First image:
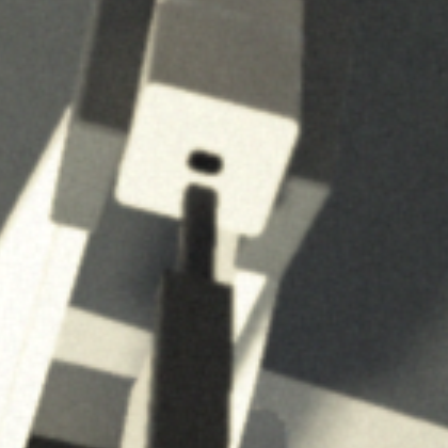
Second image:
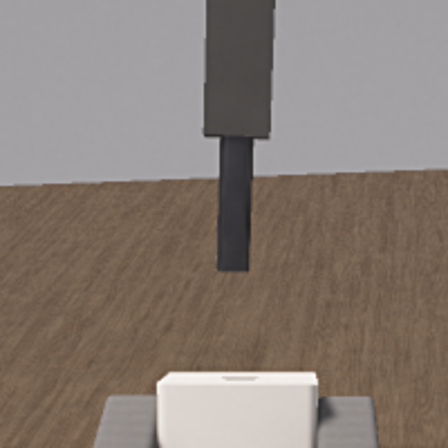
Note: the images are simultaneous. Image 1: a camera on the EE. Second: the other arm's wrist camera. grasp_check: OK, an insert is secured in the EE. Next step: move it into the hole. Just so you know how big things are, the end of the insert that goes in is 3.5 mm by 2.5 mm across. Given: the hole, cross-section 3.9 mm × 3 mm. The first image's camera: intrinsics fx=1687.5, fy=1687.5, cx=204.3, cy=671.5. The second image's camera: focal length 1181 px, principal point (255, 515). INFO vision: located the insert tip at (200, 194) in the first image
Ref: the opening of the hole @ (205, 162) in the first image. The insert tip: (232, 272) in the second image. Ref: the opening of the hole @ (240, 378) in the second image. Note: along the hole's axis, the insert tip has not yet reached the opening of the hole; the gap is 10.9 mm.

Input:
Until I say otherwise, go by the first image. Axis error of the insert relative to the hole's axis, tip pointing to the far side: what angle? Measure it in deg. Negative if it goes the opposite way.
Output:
-1
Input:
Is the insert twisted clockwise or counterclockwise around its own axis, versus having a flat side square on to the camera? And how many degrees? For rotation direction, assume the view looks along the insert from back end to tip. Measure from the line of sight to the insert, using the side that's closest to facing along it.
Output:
Clockwise, 12 degrees
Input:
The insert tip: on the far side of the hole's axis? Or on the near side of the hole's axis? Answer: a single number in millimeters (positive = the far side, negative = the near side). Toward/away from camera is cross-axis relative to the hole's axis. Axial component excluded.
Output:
-4.4
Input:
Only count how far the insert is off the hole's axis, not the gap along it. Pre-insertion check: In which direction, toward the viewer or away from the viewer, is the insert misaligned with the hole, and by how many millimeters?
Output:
Toward the viewer, 4.4 mm
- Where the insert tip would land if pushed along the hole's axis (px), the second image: (233, 374)
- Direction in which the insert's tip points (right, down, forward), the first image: [0.03, -0.81, 0.58]
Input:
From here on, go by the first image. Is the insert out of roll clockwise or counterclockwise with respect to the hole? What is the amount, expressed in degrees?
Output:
0 degrees
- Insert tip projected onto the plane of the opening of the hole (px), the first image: (207, 126)
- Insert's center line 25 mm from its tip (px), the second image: (240, 22)
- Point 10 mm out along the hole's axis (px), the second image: (239, 281)
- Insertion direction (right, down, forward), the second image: [0.00, 0.98, 0.20]
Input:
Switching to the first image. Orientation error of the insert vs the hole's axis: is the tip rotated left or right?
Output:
Left
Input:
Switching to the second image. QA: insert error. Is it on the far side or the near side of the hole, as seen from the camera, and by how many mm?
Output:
Far side, 4.3 mm
